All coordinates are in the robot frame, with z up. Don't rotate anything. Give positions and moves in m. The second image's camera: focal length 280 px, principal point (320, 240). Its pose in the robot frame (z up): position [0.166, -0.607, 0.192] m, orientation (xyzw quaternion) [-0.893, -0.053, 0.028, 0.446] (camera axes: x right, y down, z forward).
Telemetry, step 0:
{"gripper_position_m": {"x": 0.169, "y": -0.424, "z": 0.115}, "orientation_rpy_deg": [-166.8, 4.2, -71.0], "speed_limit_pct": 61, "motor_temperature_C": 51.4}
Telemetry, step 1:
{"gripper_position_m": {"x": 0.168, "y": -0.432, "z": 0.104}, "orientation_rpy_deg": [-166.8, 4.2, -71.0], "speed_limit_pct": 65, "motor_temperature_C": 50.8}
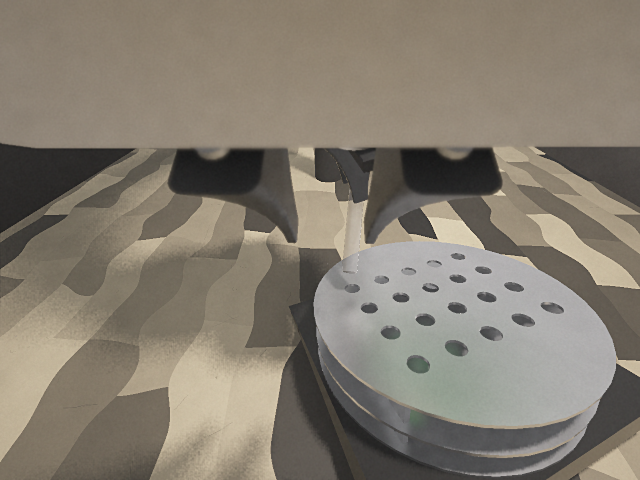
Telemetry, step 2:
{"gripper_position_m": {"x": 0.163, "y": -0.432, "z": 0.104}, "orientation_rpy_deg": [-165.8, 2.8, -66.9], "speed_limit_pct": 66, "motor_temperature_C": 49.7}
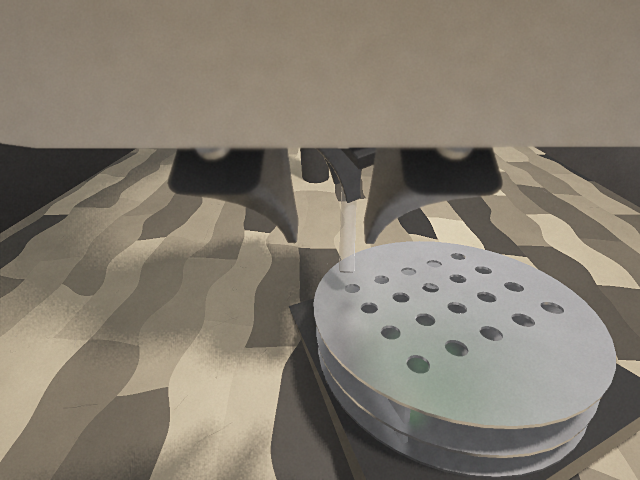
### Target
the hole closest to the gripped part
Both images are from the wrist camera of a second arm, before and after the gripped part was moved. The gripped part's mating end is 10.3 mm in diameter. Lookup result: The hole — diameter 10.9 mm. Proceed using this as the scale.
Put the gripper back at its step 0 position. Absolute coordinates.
{"x": 0.169, "y": -0.424, "z": 0.115}
